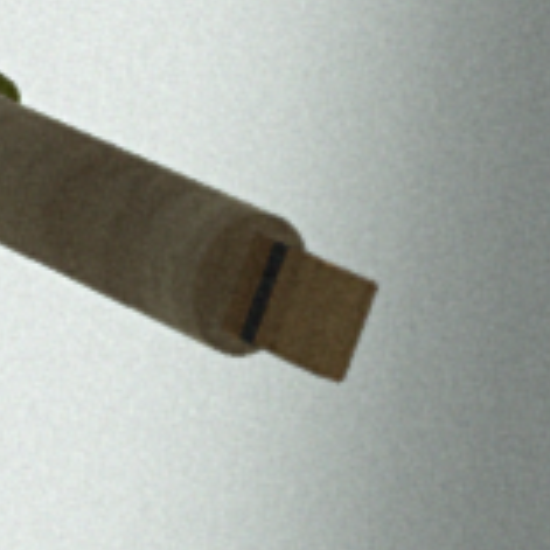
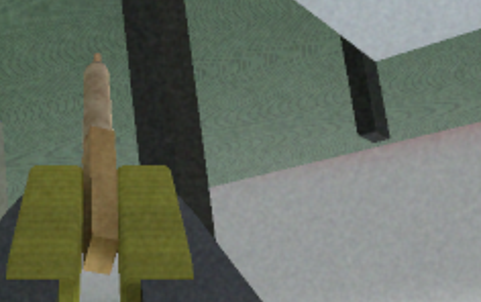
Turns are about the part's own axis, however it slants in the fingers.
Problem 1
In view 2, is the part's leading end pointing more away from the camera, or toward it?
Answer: away
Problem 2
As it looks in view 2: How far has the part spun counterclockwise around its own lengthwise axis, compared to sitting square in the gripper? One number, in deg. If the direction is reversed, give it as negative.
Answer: -13.1
